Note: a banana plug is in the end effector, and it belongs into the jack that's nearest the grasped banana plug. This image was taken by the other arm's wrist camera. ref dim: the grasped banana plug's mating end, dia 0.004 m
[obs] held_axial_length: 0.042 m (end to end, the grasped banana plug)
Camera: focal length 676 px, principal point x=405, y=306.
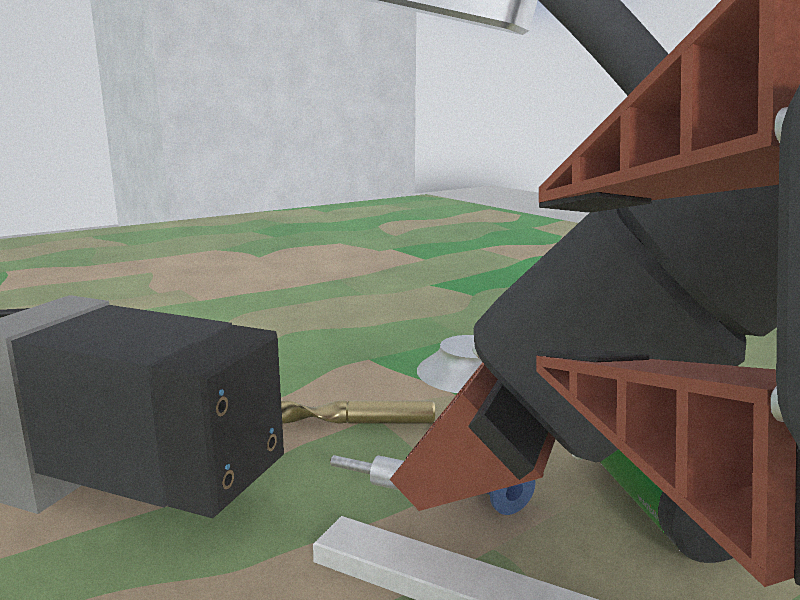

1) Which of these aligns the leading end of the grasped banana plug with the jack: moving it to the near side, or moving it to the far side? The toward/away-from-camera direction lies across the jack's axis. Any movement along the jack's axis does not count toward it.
Near side

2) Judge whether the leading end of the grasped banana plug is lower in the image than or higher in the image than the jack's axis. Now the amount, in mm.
2 mm lower

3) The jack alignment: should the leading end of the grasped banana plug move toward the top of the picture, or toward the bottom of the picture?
Up

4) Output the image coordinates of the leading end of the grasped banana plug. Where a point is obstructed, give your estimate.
x=331, y=460

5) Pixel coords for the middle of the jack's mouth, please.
x=271, y=442

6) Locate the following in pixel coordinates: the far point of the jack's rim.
x=274, y=443

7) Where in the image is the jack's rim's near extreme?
x=269, y=441

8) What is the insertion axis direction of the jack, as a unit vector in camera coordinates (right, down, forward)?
[-0.93, -0.12, 0.35]

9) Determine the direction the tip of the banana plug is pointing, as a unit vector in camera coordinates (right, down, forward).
[-0.93, -0.12, 0.35]

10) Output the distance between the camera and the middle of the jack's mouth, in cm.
26.1 cm

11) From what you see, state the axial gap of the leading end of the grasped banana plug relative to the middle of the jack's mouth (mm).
21

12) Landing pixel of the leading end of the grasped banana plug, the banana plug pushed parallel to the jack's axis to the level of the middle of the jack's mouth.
x=282, y=449

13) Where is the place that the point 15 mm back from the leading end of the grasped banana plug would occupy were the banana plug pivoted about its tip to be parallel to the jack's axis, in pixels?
x=368, y=468
